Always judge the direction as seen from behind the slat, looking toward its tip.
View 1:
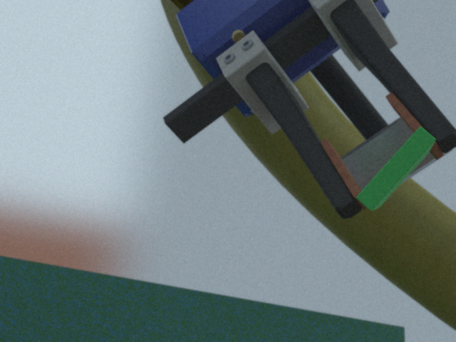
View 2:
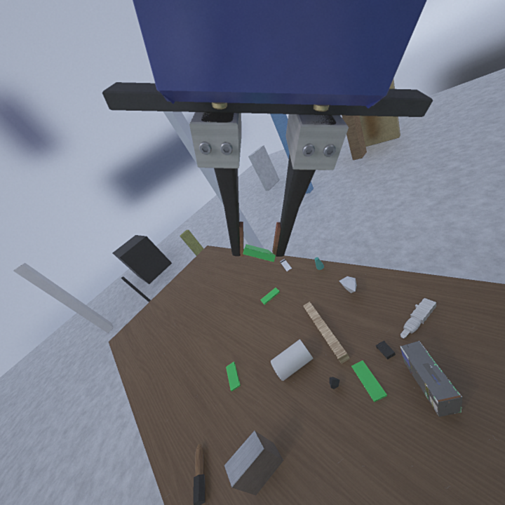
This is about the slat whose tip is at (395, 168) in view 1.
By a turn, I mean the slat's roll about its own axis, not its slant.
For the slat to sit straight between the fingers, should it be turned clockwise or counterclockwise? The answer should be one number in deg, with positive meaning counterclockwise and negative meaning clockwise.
+14
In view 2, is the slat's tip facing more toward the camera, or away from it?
away
